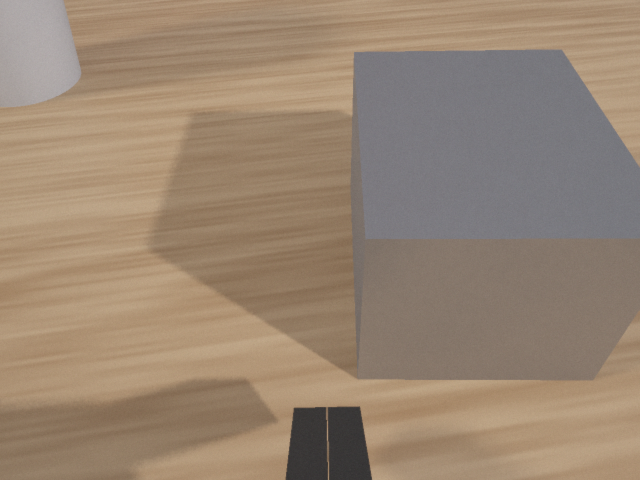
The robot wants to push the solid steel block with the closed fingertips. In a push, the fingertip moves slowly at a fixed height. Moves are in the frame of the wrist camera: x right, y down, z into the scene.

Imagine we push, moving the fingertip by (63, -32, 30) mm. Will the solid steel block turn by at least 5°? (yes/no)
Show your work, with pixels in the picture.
The push goes from (327, 425) to (563, 262).
In the picture, it goes mostly right.
The center of mass is at (465, 205). Projected to the push's height, it's at (460, 225).
The push's line passes below the center of mass.
Pushing right, below the center of mass, turns it counterclockwise.
Answer: yes
